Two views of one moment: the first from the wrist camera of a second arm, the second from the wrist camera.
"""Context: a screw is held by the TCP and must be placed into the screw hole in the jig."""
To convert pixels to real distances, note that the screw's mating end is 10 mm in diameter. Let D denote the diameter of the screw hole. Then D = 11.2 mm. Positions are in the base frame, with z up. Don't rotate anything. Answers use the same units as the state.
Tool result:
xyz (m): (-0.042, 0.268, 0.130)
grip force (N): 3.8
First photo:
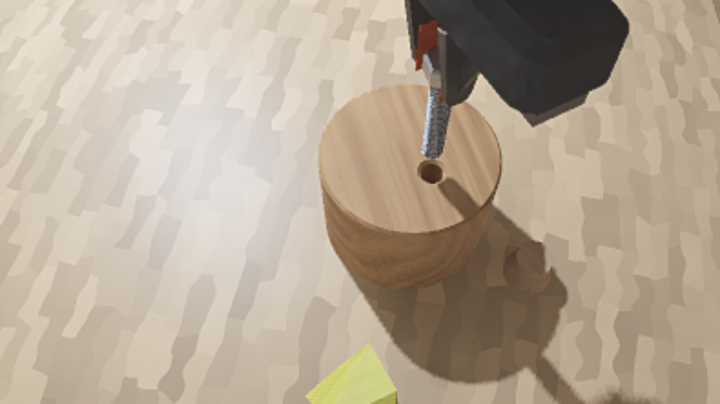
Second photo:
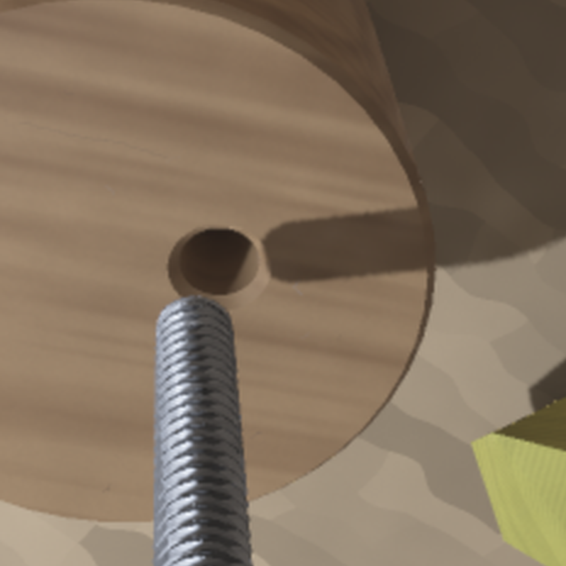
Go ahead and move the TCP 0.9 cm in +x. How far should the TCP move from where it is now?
(0.009, 0.000, 0.000)
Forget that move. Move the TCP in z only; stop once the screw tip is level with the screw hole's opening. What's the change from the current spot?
(0.000, 0.000, -0.013)
